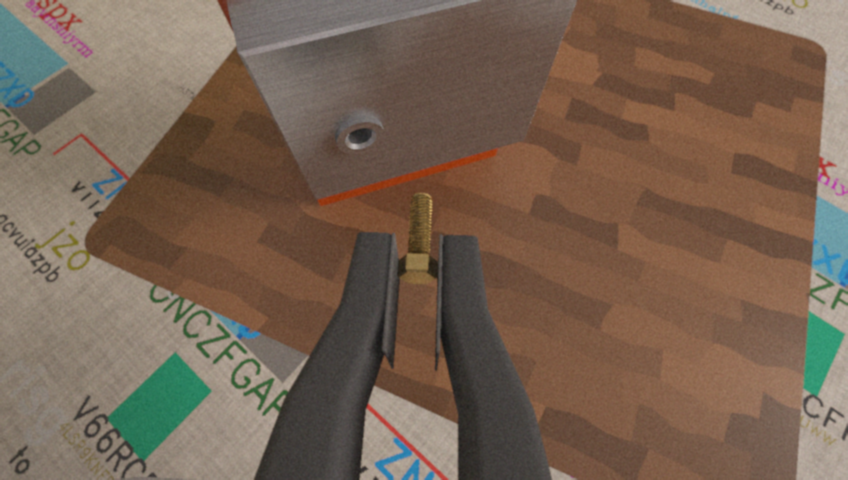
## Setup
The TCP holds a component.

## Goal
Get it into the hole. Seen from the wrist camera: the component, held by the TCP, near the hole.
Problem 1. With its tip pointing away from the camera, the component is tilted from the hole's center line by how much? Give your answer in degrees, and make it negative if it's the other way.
6.8

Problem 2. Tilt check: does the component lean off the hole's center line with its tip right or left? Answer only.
Right

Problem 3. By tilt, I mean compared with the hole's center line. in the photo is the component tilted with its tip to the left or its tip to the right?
right

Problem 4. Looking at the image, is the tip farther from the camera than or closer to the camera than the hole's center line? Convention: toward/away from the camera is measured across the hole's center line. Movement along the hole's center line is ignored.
Farther

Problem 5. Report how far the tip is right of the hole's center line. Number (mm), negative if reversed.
11

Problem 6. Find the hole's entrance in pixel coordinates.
(361, 138)

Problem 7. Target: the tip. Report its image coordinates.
(421, 198)

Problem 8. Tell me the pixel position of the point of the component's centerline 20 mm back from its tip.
(418, 263)

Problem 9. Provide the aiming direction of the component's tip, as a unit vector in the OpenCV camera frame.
[0.04, -0.90, 0.44]

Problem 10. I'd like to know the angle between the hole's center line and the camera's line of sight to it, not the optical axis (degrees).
53.4 degrees

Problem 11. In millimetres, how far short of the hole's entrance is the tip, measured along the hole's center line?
23 mm

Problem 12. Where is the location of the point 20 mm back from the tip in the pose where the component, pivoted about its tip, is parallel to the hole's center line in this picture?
(445, 262)

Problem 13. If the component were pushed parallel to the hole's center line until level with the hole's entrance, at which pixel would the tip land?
(397, 133)

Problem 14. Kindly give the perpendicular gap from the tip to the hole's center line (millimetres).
11 mm
